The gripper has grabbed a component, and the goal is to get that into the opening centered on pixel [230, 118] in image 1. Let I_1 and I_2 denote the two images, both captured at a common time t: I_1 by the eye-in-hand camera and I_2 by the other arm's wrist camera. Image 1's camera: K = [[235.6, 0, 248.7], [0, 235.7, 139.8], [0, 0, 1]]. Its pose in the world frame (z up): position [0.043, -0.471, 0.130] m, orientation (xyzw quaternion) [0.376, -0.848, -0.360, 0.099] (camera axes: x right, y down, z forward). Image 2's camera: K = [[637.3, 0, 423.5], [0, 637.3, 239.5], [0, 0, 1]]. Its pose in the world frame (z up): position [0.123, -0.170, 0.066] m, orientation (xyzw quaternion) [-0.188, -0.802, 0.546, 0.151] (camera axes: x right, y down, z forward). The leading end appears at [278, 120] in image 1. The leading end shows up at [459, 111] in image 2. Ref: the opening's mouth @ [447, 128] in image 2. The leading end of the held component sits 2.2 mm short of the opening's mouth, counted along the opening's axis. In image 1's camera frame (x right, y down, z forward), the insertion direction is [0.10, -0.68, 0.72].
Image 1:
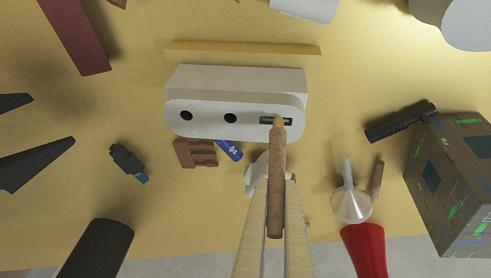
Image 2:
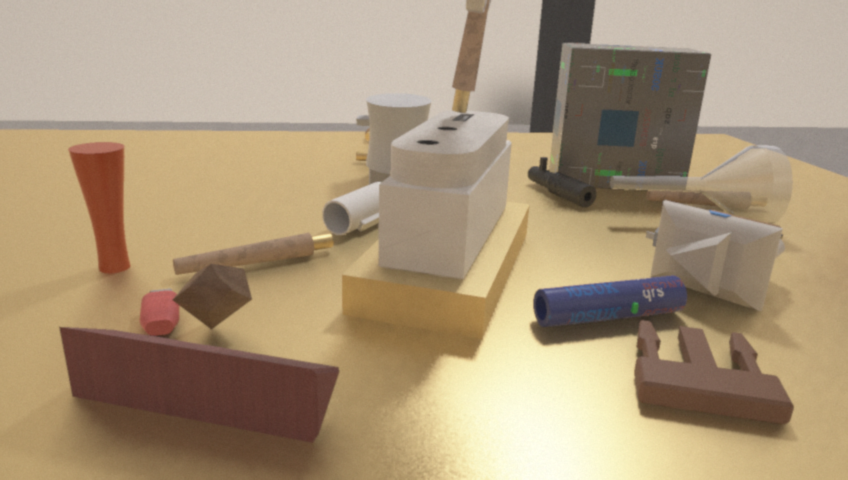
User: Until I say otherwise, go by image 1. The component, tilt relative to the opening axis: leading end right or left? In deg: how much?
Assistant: 1° left
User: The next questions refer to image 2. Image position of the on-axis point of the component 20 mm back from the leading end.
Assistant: [467, 65]
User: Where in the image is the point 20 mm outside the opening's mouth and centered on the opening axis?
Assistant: [450, 77]
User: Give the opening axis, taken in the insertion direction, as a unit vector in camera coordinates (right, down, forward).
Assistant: [-0.04, 0.93, 0.36]
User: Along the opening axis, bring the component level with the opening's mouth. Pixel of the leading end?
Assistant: [458, 116]
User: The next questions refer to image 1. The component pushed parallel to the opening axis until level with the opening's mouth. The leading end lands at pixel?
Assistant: [278, 117]
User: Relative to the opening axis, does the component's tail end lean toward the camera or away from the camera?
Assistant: Away
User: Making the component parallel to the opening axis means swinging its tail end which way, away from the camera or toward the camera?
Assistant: Toward
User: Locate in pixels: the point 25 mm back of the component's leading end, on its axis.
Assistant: [277, 154]
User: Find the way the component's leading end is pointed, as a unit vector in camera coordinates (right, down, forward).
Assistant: [0.10, -0.78, 0.62]
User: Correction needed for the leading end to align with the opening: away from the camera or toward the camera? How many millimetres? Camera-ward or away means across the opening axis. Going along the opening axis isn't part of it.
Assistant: 5.5 mm away
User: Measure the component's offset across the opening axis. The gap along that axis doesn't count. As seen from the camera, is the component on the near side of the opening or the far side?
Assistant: near
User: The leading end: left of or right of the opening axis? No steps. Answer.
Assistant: Right
